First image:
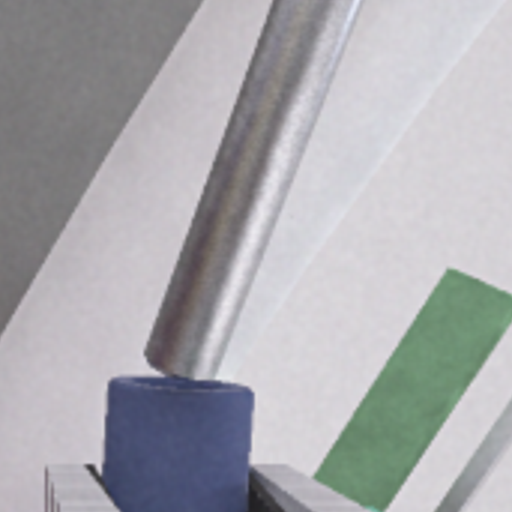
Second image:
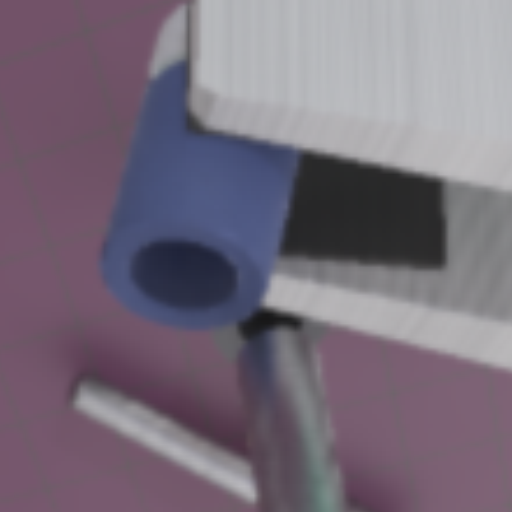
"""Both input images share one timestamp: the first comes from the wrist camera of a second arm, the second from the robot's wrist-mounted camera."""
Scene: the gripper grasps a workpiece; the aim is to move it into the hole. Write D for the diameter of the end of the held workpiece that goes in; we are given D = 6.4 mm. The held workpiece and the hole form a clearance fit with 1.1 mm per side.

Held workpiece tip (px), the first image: (176, 371)
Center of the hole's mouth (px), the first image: (180, 383)
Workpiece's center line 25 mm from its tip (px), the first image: (285, 84)
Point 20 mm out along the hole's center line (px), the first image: (194, 171)
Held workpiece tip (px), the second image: (274, 352)
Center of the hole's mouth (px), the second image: (181, 279)
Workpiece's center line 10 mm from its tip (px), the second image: (291, 447)
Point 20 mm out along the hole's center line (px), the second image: (127, 497)
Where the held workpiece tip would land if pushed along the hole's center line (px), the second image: (279, 331)
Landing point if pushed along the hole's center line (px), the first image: (175, 394)
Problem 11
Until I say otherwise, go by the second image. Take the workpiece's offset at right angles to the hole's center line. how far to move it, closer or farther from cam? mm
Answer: closer, 4 mm
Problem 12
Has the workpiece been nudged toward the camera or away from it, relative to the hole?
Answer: Away from it
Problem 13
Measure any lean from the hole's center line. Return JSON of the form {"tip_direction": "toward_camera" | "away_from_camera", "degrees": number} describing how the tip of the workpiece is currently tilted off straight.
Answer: {"tip_direction": "away_from_camera", "degrees": 10}
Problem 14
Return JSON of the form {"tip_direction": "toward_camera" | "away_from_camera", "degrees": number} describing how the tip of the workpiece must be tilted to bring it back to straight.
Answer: {"tip_direction": "toward_camera", "degrees": 10}
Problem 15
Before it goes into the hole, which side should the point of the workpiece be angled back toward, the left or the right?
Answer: It should be angled back toward the right.
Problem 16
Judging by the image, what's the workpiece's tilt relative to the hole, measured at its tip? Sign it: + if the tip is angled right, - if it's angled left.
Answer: -16°
